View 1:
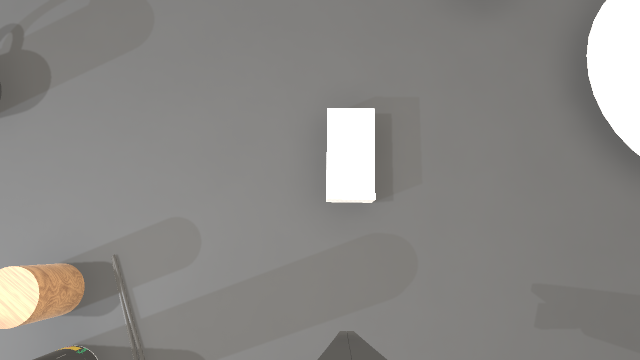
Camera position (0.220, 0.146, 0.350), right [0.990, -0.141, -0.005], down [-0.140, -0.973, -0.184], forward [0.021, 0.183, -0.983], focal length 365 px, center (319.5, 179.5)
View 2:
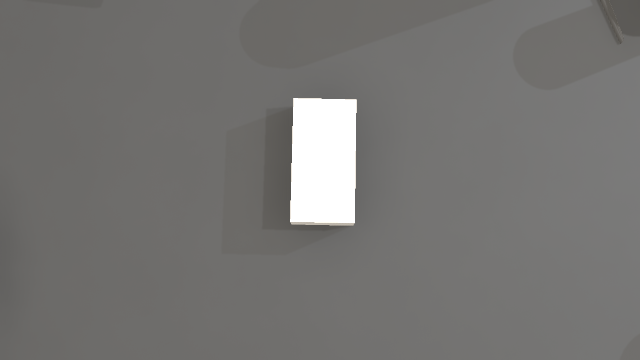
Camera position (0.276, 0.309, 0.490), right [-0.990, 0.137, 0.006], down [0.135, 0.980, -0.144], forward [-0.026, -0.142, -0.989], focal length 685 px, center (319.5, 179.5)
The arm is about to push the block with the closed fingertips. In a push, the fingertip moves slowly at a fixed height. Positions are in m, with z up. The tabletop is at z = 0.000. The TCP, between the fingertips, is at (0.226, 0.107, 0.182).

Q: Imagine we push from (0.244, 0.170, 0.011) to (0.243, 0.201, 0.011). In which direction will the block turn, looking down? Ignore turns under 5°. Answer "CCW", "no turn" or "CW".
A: CW
